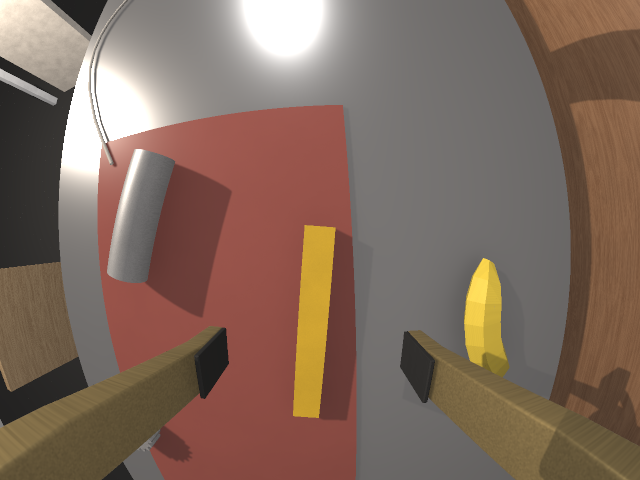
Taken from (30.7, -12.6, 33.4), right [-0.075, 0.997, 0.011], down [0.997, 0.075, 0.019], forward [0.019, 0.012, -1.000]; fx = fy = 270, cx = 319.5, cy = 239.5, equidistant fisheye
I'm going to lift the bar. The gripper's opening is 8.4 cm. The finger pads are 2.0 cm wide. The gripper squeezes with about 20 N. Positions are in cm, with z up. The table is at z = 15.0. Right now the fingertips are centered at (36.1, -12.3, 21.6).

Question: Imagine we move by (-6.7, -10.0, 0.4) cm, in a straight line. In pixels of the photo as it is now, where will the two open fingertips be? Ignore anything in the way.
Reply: (80, 200) and (199, 192)

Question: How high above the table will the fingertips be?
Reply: 7.0 cm

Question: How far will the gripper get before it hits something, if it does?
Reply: All the way
